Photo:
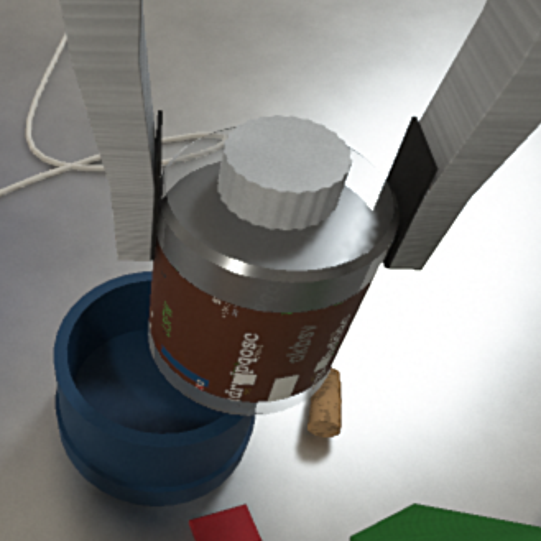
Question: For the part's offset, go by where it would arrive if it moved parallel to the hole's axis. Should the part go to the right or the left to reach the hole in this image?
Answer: The left
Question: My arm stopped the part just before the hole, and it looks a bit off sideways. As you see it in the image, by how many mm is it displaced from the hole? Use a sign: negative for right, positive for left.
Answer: -27.0 mm
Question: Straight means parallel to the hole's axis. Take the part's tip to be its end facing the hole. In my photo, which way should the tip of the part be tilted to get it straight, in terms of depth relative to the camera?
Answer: Away from the camera
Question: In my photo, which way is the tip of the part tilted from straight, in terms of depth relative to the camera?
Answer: Toward the camera
